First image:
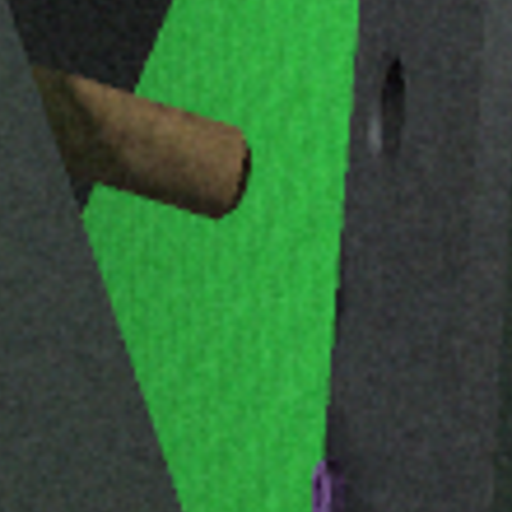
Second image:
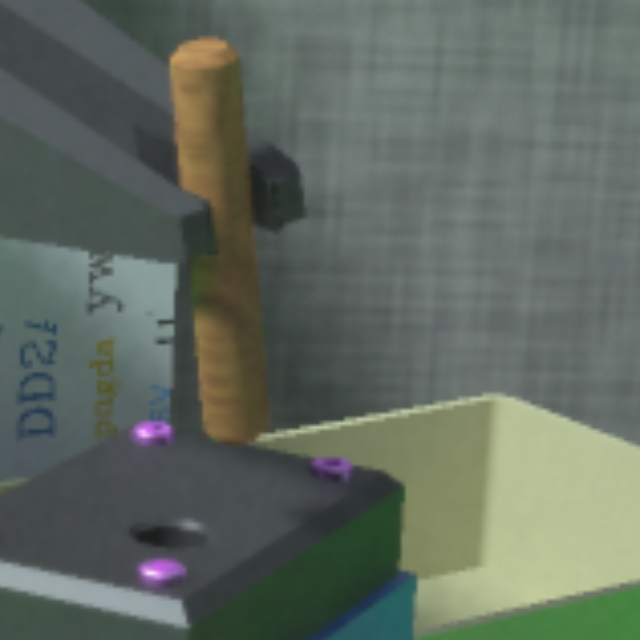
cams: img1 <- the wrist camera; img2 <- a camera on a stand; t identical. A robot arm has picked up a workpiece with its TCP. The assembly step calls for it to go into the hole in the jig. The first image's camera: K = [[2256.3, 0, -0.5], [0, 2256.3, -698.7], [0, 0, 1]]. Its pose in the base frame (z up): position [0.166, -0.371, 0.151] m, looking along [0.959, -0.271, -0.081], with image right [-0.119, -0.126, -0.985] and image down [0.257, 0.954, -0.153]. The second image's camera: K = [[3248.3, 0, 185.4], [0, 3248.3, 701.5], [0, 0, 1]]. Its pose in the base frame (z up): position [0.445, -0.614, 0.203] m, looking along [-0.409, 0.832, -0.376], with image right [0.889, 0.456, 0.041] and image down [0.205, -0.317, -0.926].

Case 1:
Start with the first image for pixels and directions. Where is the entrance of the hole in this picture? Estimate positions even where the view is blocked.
(386, 111)
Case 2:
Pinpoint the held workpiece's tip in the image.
(239, 177)
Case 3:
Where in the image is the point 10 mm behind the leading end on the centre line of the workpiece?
(99, 133)
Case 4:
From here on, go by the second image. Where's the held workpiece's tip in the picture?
(238, 435)
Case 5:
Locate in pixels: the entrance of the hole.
(172, 533)
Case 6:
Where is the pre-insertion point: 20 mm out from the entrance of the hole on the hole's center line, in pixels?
(181, 320)
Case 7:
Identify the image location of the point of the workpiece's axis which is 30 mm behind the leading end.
(210, 120)
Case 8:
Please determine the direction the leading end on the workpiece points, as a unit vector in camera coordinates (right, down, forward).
[0.09, 0.87, 0.49]
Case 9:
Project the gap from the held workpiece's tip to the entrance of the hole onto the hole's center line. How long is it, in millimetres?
8.6 mm
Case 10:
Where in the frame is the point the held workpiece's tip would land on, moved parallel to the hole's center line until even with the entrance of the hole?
(233, 524)
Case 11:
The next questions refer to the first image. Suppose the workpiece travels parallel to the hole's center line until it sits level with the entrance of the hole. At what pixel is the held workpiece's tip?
(365, 193)
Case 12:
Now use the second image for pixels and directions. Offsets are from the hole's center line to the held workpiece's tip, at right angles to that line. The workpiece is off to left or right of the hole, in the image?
Right
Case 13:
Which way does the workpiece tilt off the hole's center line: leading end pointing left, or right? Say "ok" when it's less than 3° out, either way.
right
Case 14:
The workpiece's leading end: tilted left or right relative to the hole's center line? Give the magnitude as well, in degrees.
right, 7°
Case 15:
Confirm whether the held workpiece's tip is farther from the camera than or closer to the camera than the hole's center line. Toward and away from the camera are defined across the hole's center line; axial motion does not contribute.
farther
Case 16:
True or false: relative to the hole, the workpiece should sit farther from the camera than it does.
False
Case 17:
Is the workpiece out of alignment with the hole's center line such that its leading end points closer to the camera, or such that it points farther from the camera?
farther
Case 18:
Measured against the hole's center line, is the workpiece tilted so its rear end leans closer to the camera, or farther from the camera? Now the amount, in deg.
closer, 7°
